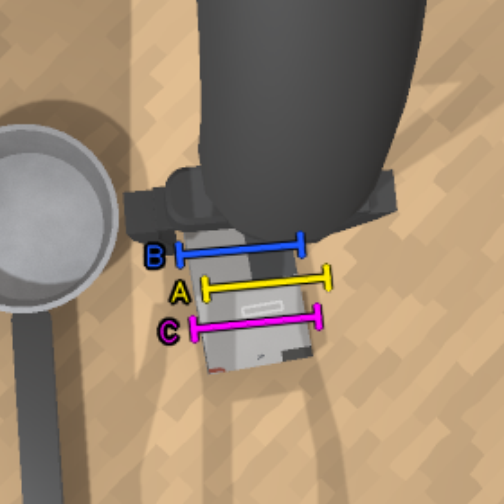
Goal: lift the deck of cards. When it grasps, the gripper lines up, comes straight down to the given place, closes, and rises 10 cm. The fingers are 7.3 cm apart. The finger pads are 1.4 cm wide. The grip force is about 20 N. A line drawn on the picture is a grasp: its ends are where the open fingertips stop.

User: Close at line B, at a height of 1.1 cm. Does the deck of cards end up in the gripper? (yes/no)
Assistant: yes
